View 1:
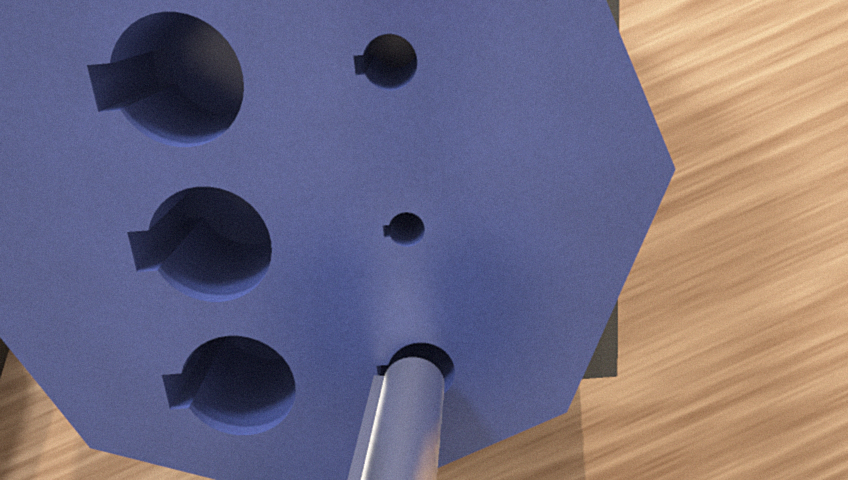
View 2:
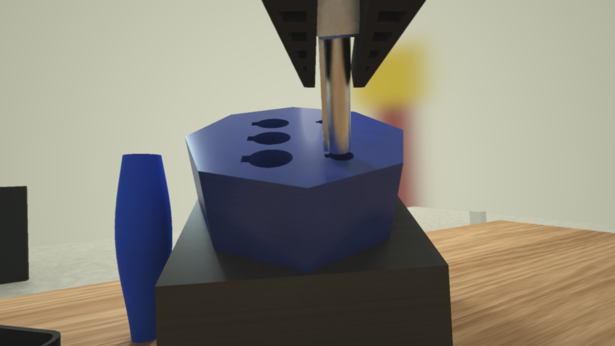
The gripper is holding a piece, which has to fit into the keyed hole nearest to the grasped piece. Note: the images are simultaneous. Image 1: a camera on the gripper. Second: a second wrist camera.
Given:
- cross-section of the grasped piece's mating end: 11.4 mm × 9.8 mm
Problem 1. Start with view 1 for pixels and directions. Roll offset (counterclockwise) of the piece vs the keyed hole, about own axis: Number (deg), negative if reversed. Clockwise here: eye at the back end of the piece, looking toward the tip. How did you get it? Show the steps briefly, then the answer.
Across its tip, its midline runs from (378, 382) to (449, 385)
Matched to the keyed hole, that would run from (379, 385) to (449, 382)
So it's rolled about 5° clockwise
Answer: -5

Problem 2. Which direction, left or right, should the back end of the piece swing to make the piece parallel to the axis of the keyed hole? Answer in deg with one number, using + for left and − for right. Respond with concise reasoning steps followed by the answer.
Tip at (414, 384)
20 mm back along its center line: (401, 464)
If it were straight, that would be at (412, 462)
The difference has a component of 10.8 px left
At about 7.37 px/mm, that's 10.8 / 7.37 = 1.5 mm
Its back end leans asin(1.5 / 20) = 4° that way, so its tip points right
Answer: -4

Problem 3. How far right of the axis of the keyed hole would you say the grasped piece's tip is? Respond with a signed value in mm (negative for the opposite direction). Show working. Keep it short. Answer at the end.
Tip at (414, 384), keyed hole at (421, 372)
Gap along the axis ≈ 2.9 mm
Pushed straight in, it lands at (414, 374)
Its miss has a component of 6.8 px left
Scale that way ≈ 6.07 px/mm
Offset = 6.8 / 6.07 = 1.1 mm
Answer: -1.1
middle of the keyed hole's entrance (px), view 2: (341, 155)
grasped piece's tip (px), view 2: (339, 149)
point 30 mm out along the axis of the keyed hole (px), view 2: (345, 83)
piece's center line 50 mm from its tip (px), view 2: (336, 15)
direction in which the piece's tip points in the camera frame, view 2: [0.07, 0.88, 0.47]
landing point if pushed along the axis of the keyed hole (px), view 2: (338, 155)

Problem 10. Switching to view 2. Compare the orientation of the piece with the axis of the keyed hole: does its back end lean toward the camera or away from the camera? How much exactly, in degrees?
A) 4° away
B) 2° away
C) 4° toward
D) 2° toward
D

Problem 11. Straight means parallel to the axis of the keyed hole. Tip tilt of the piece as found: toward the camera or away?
As found, the tip is tilted 2° away from the camera.
